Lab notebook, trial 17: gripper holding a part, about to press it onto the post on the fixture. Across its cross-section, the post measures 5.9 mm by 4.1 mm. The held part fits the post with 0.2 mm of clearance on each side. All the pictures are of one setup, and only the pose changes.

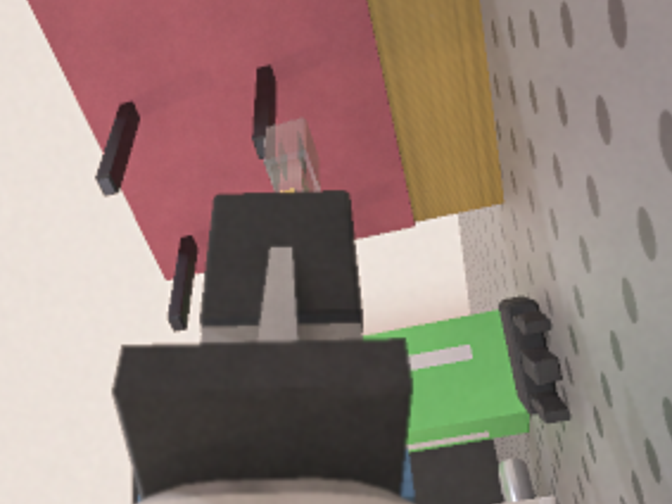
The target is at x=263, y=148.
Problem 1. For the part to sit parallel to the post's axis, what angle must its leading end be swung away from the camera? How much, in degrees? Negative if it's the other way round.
-2
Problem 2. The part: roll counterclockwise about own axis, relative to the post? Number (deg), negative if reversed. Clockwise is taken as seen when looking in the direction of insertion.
2
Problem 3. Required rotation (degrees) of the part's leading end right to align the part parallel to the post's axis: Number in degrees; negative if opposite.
-1
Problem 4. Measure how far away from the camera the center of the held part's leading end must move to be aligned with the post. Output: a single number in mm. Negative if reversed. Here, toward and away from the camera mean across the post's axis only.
1.9
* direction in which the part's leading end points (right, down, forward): [0.01, -0.62, 0.78]

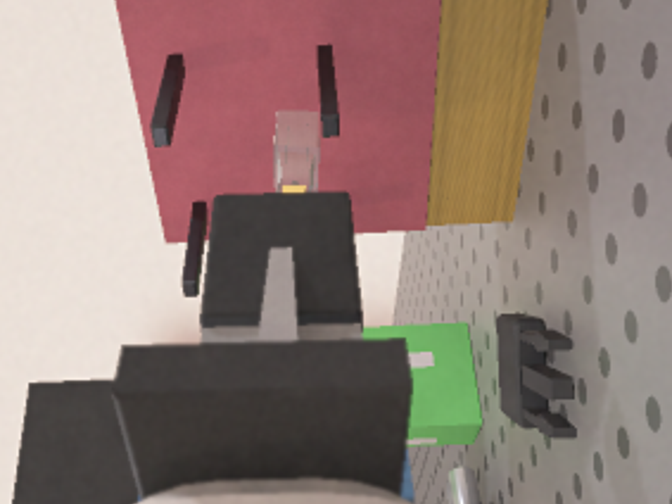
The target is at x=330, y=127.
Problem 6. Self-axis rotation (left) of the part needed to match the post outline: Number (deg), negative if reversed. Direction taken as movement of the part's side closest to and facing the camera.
4
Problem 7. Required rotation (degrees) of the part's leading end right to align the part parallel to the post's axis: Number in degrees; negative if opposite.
-2
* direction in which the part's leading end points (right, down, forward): [0.04, -0.66, 0.75]

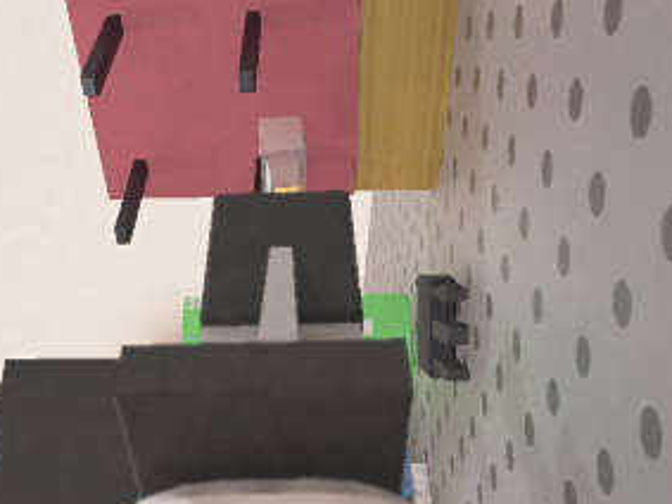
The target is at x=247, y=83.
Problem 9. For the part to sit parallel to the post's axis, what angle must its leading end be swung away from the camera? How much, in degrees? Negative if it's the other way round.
-2
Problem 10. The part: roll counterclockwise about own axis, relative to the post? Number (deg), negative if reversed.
0
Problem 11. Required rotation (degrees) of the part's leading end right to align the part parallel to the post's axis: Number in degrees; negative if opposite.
4
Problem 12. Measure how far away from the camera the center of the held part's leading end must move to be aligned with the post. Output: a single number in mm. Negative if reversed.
-2.1
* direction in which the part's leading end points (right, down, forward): [-0.05, -0.63, 0.77]

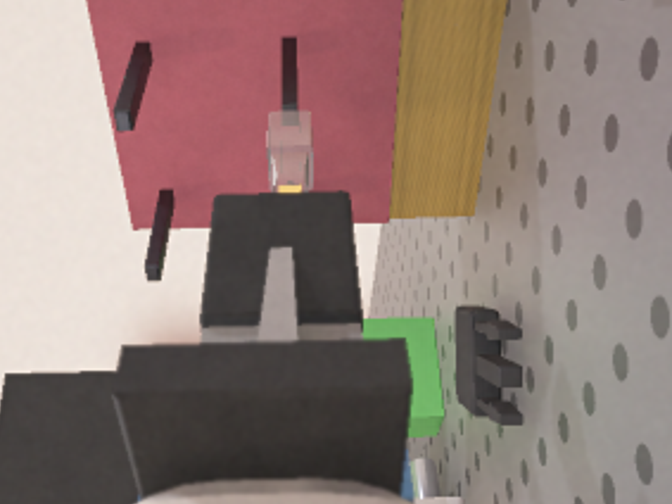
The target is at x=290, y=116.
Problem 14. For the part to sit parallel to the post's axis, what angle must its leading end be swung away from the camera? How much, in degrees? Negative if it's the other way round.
0
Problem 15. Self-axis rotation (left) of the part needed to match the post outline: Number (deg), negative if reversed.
0
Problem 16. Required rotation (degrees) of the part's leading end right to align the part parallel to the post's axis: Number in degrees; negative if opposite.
0
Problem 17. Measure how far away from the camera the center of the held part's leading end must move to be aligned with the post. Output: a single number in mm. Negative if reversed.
0.0
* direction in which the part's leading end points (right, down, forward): [0.00, -0.66, 0.75]

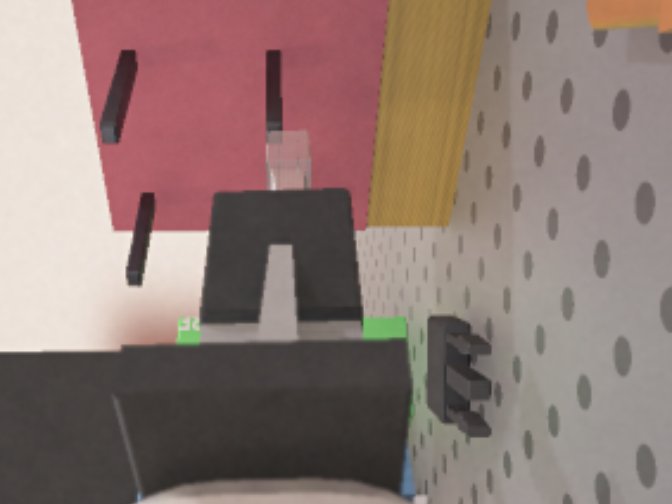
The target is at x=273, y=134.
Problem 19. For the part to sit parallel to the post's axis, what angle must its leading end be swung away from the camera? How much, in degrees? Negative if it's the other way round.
-7
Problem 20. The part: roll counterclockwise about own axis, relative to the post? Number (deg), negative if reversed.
2
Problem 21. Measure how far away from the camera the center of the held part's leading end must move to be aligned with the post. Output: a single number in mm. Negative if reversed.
0.1
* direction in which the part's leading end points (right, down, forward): [-0.01, -0.59, 0.81]

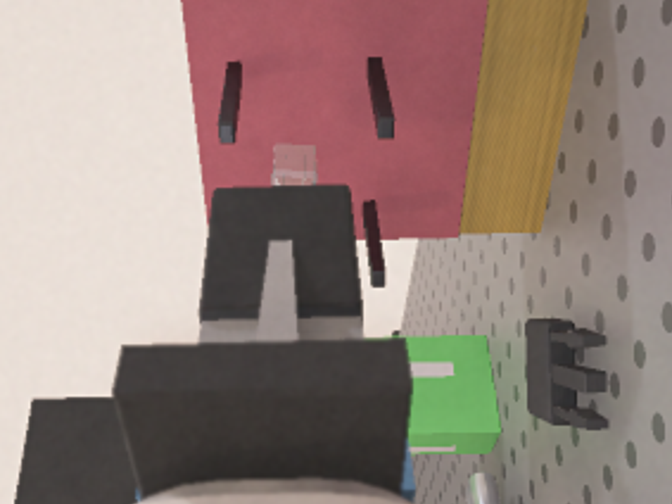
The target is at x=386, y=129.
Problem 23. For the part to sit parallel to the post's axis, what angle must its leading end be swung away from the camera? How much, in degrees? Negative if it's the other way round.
-7
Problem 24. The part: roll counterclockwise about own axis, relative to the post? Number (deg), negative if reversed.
-4
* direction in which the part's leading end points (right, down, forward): [0.02, -0.53, 0.85]

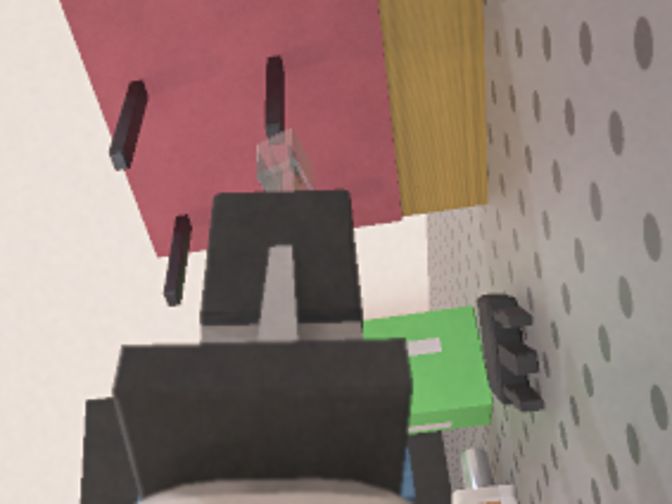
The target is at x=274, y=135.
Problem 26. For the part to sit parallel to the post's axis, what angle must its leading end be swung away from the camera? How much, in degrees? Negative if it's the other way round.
-6
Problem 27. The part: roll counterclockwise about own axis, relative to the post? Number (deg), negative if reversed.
17
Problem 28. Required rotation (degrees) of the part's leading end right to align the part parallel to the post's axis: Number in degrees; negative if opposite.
1
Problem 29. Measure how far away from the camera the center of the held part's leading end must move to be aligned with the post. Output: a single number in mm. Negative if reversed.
0.4
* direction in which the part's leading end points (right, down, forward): [-0.03, -0.58, 0.82]

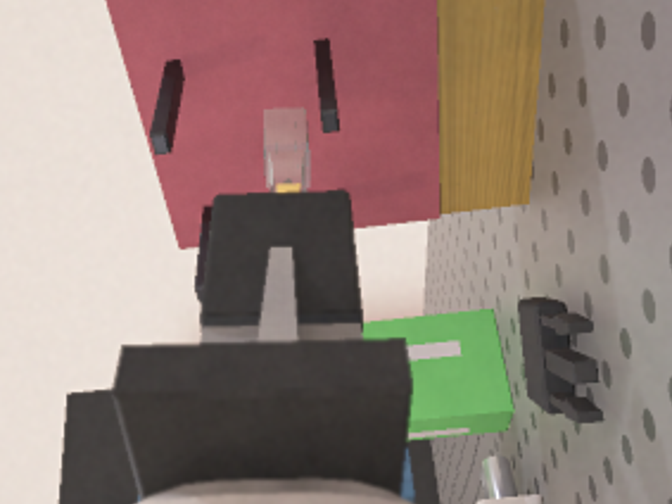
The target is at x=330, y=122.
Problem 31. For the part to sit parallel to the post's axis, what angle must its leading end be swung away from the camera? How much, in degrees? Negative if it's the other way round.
0
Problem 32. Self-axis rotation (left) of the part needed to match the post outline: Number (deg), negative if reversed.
6
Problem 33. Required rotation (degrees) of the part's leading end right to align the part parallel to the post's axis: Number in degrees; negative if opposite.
1
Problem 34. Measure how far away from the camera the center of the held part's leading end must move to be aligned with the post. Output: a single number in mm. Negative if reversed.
-0.8
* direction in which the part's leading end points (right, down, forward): [-0.03, -0.67, 0.74]
